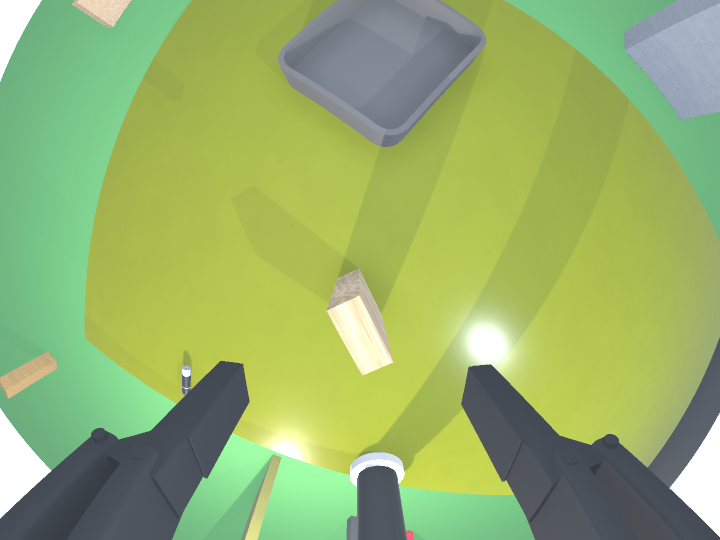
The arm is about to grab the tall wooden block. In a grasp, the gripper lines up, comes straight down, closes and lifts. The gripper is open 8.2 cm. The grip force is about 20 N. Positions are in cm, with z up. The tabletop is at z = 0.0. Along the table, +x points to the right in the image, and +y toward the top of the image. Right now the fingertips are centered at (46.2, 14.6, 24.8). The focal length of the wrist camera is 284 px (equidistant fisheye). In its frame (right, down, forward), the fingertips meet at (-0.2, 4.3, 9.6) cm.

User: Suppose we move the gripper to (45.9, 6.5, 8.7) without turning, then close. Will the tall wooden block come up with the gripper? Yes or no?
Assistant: No
